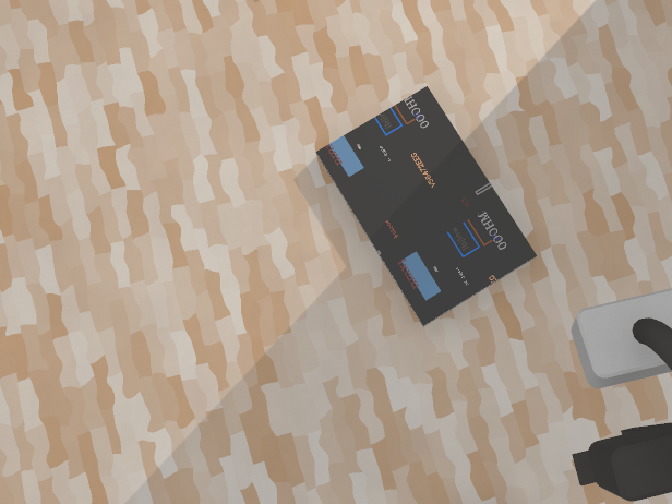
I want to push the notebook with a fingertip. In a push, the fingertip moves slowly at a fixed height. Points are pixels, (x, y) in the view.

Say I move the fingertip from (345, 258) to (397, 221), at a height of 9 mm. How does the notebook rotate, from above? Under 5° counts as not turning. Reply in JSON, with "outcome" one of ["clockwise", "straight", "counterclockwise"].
{"outcome": "straight"}
